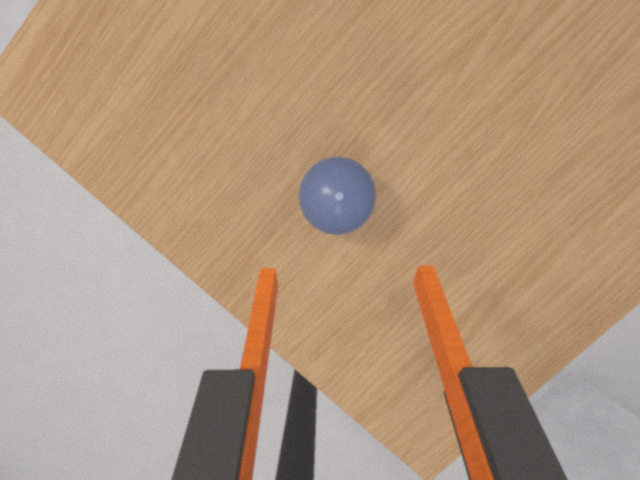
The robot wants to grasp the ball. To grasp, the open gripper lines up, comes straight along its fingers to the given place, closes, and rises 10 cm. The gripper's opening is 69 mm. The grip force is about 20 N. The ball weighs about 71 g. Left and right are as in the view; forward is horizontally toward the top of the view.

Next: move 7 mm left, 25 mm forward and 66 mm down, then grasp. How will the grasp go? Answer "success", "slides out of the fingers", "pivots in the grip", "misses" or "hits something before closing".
slides out of the fingers

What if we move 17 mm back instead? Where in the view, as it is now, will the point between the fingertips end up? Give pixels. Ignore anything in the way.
[345, 306]

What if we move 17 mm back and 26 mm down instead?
[342, 291]
